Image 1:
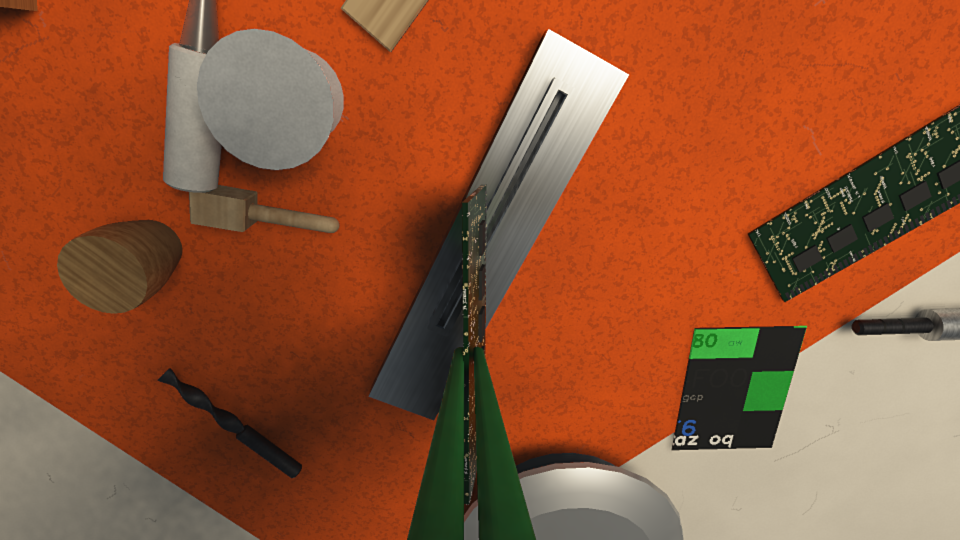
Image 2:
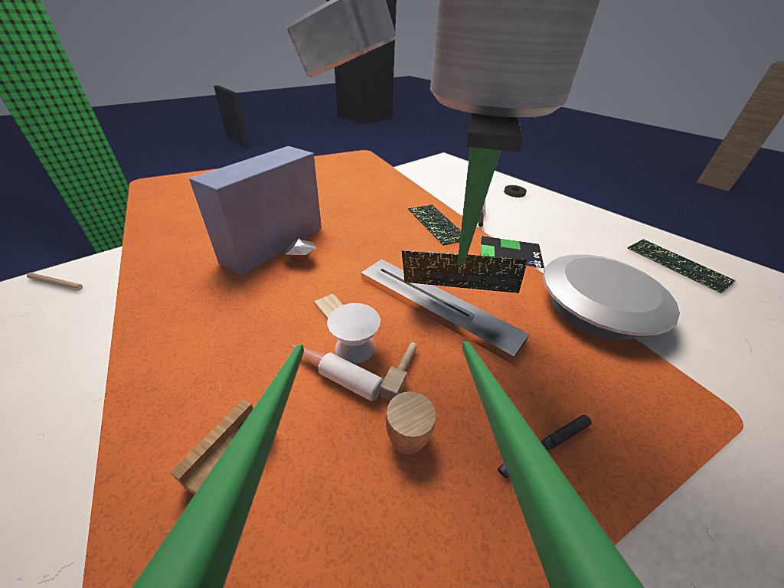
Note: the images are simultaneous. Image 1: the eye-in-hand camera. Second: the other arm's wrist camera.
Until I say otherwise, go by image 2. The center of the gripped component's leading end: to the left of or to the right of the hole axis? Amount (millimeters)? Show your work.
Leading end at (459, 287), hole at (422, 290)
Gap along the axis ≈ 14.5 mm
Pushed straight in, it lands at (456, 300)
Its miss has a component of 36.0 px to the right
Scale that way ≈ 1.17 px/mm
Offset = 36.0 / 1.17 = 30.8 mm
Final answer: right, 30.8 mm

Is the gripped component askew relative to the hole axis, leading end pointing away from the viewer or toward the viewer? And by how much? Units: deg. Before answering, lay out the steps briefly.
Leading end at (459, 287)
20 mm back along its center line: (461, 269)
If it were straight, that would be at (464, 267)
The difference has a component of 2.5 px toward the viewer
At about 0.73 px/mm, that's 2.5 / 0.73 = 3.4 mm
Its back end leans asin(3.4 / 20) = 10° that way, so its leading end points away from the viewer
Final answer: away, 10 degrees

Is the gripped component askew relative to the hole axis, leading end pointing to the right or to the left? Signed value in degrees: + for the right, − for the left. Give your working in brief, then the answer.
Leading end at (459, 287)
20 mm back along its center line: (461, 269)
If it were straight, that would be at (464, 267)
The difference has a component of 2.6 px to the left
At about 1.3 px/mm, that's 2.6 / 1.3 = 2.0 mm
Its back end leans asin(2.0 / 20) = 6° that way, so its leading end points to the right
Final answer: 6

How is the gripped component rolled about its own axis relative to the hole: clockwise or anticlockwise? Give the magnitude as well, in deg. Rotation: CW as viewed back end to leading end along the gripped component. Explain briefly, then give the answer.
Across its leading end, its midline runs from (407, 282) to (515, 292)
Matched to the hole, that would run from (416, 266) to (509, 310)
So it's rolled about 26° anticlockwise
Final answer: anticlockwise, 26 degrees

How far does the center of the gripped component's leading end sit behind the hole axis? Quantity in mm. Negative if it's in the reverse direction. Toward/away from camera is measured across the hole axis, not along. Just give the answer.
-5.0

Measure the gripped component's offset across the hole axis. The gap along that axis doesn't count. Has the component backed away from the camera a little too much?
No
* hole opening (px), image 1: (495, 220)
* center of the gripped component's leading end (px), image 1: (483, 318)
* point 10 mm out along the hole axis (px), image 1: (497, 229)
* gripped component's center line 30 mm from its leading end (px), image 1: (469, 359)
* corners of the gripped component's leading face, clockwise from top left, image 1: (481, 191), (486, 191), (485, 427), (480, 427)
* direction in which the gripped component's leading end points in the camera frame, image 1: [0.14, -0.29, 0.95]
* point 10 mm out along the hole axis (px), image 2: (423, 281)
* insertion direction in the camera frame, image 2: [-0.04, 0.77, 0.64]
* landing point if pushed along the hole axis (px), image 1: (482, 299)
